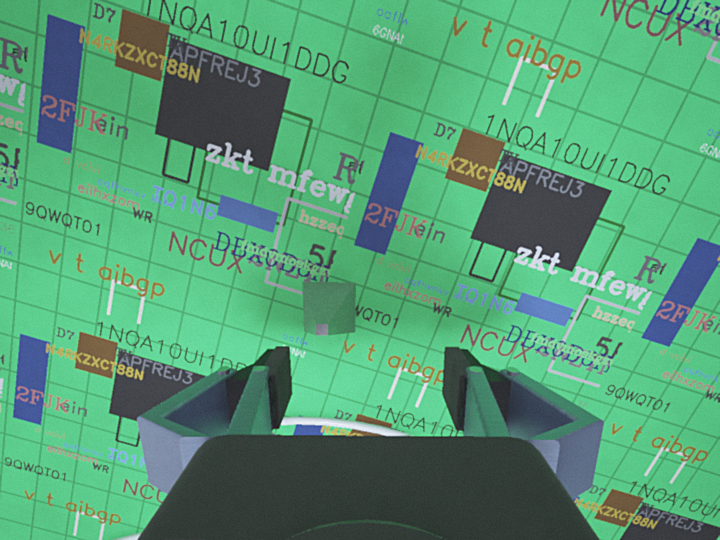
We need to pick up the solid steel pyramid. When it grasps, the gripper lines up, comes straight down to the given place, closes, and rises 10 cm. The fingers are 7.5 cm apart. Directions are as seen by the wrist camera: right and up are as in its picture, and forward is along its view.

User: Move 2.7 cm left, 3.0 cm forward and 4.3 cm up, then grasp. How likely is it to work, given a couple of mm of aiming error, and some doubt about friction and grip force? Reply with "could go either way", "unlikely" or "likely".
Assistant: could go either way
